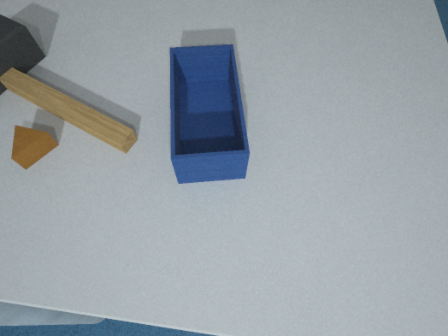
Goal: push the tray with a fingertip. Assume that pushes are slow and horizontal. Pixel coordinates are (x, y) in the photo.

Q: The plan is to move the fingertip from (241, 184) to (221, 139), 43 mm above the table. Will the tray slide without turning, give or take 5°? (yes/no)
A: yes
